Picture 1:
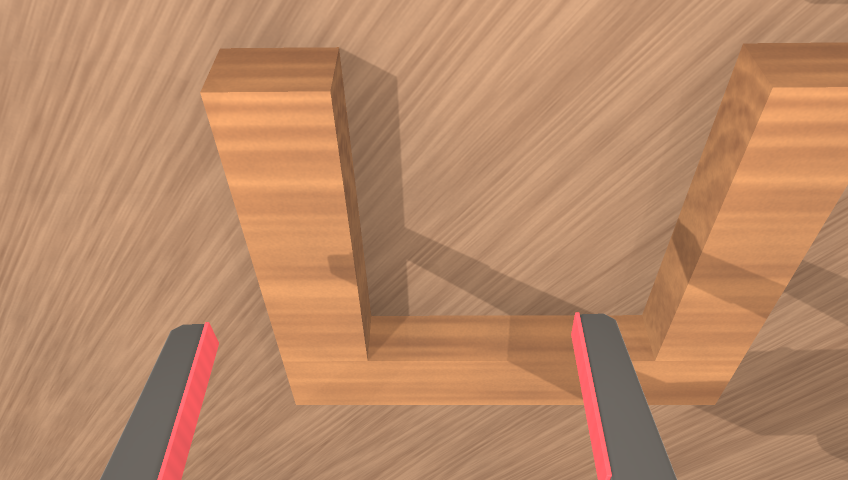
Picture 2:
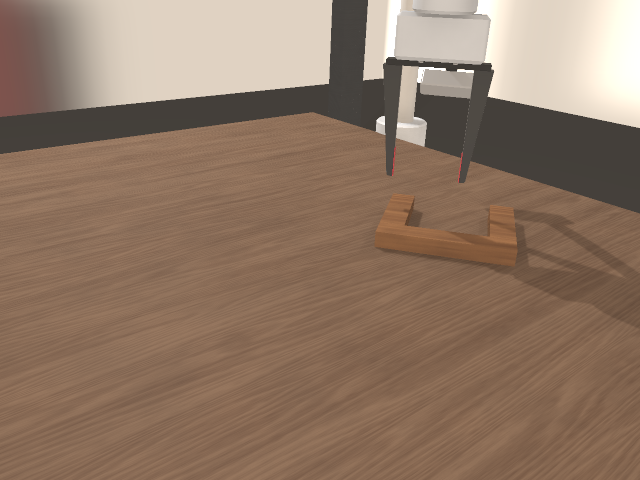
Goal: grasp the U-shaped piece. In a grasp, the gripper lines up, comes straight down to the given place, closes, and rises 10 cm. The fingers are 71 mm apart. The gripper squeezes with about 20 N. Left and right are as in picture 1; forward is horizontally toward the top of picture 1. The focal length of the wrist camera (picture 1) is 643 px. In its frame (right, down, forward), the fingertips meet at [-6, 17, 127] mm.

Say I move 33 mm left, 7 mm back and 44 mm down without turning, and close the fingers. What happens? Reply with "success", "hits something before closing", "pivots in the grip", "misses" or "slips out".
success

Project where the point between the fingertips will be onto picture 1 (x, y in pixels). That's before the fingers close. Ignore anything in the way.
[270, 201]
